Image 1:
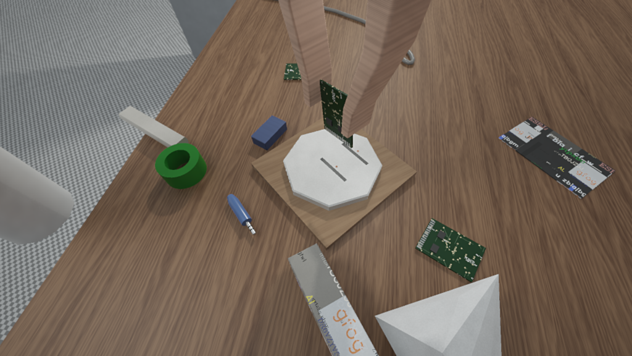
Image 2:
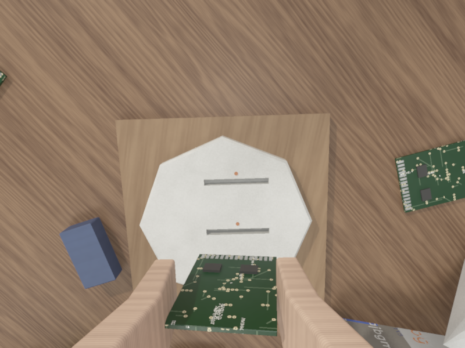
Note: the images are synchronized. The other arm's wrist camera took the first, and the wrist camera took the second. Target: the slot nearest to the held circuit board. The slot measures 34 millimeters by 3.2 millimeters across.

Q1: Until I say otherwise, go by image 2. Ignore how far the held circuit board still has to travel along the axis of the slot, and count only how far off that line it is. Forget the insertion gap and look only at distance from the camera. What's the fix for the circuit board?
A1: Move it away from the camera.
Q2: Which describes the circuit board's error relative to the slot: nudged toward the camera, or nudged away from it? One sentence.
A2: It's nudged toward the camera.
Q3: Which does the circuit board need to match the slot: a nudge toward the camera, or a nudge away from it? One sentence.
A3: It needs a nudge away from the camera.
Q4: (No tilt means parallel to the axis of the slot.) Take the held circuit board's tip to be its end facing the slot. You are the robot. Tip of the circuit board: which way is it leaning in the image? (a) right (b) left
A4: a
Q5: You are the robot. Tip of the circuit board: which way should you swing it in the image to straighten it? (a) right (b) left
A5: b
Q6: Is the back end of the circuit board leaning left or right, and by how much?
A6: Left, 7°
